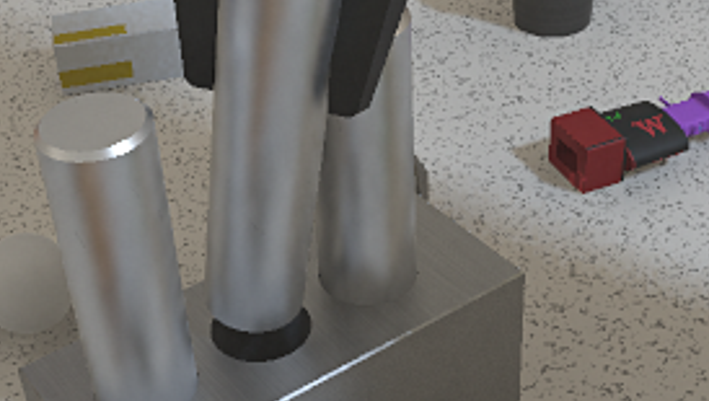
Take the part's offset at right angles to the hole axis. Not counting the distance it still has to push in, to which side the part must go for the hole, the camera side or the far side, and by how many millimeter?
To the camera side, 4.9 mm.

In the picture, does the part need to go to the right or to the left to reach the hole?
It needs to go to the right.

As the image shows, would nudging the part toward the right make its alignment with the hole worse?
No

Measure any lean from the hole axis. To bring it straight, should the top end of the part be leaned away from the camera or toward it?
Lean it 6 degrees away from the camera.

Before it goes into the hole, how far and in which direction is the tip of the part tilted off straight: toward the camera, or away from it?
6° away from the camera

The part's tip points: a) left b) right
a

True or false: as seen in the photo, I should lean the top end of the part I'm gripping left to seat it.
True
